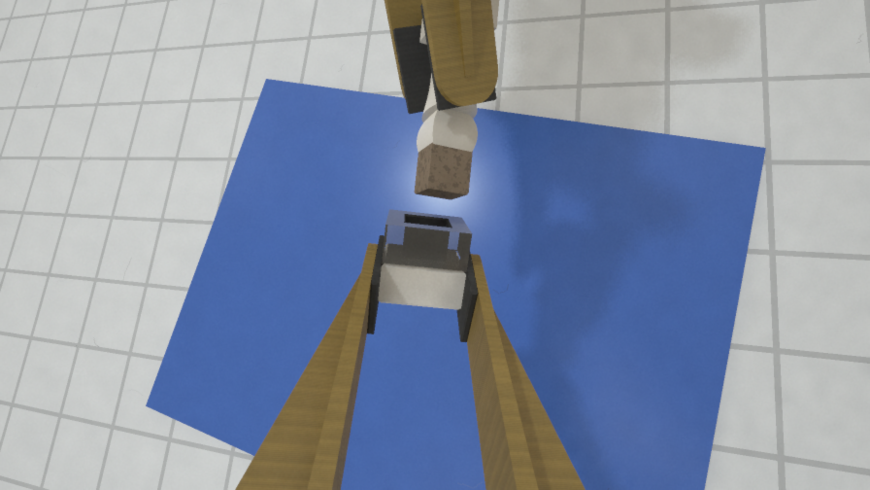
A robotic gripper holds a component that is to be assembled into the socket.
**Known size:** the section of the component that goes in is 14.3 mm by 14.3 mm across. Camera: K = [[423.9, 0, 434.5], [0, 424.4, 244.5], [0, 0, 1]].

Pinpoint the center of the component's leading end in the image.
[440, 194]

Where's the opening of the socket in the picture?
[427, 220]

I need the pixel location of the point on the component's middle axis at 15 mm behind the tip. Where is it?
[444, 151]

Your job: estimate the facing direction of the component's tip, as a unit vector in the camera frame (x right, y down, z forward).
[-0.10, 0.99, -0.06]

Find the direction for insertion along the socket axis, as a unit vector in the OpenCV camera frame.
[-0.12, 0.96, 0.24]

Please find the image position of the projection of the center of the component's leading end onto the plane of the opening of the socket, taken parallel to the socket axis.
[436, 221]

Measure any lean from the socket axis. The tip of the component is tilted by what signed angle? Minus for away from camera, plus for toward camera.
+18°

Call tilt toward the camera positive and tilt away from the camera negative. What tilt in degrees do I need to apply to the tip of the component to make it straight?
-18°

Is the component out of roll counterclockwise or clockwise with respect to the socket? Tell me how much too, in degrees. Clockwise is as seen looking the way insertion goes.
Counterclockwise, 15°

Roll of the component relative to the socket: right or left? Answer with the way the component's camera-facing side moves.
Right

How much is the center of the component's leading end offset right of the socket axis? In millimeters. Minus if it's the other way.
+3.3

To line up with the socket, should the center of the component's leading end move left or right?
Left

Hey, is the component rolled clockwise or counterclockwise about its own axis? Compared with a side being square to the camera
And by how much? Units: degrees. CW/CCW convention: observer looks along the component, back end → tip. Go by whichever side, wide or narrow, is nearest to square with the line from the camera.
Counterclockwise, 21°

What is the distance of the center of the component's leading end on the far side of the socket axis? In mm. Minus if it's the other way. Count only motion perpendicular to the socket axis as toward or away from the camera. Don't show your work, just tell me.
0.0

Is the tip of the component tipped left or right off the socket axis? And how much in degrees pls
Right, 1°
